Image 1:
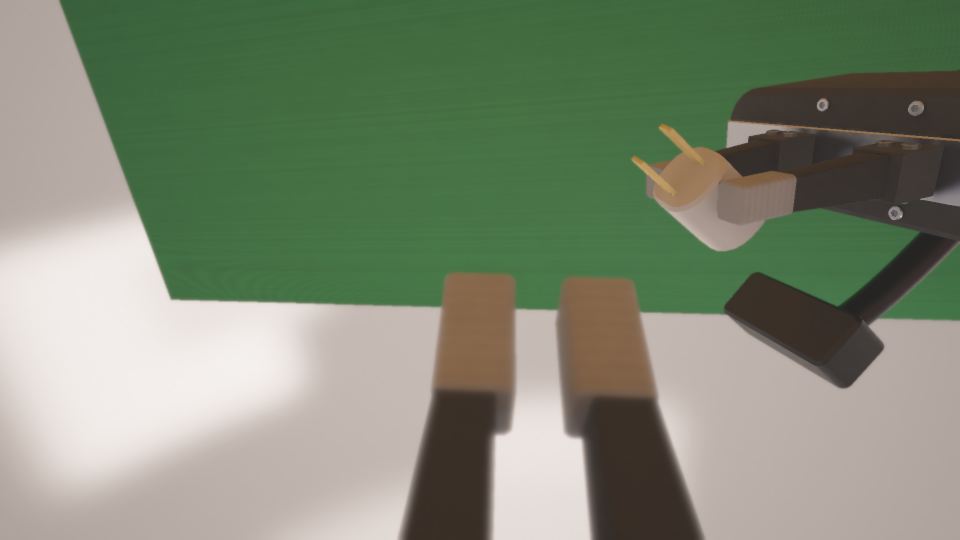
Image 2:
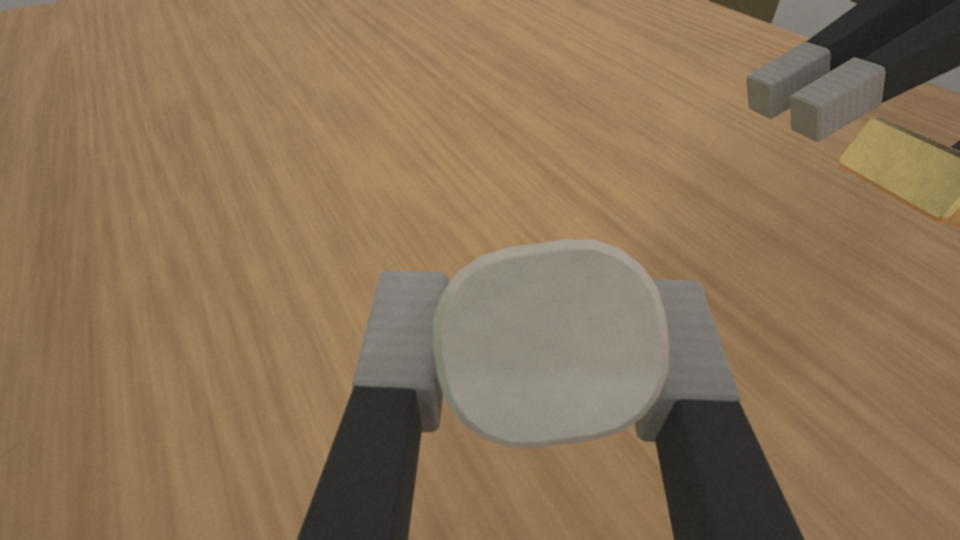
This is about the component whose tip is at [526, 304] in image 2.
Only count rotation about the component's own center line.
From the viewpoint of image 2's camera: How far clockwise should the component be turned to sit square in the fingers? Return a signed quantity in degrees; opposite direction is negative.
10.2

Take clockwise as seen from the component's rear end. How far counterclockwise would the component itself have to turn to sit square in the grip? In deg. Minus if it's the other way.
-10.2

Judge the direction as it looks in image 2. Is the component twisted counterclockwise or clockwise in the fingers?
counterclockwise
